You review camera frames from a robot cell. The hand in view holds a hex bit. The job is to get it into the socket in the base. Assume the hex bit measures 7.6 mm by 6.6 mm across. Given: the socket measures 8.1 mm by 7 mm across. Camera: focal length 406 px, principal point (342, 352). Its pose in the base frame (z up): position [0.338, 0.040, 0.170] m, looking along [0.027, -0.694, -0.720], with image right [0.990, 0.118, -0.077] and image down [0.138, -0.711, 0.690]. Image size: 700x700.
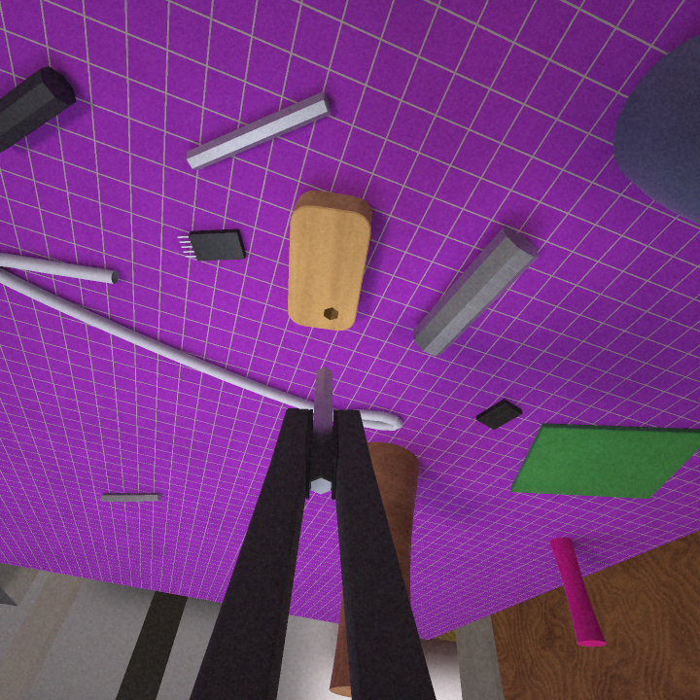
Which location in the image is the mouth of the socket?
(331, 313)

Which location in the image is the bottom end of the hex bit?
(324, 374)

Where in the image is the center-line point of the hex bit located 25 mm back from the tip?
(323, 411)

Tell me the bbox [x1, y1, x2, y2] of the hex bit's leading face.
[317, 367, 331, 380]

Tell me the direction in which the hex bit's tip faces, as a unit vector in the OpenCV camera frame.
[-0.02, -0.49, 0.87]

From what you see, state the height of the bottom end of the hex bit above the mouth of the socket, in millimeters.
40.3

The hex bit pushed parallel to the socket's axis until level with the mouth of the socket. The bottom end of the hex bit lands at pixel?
(333, 313)

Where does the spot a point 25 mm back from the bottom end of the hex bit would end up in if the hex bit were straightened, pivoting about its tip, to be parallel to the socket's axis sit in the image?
(317, 423)

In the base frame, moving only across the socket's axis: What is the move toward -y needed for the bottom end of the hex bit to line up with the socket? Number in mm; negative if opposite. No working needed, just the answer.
0.3

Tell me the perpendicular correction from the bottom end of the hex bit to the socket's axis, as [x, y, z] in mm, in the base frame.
[-1.1, -0.3, 0.0]

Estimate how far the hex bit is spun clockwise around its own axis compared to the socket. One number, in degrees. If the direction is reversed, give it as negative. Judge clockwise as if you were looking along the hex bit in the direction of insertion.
-4

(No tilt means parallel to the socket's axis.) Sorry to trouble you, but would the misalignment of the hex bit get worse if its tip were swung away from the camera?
Yes

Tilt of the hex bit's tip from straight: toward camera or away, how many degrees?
Away, 15°
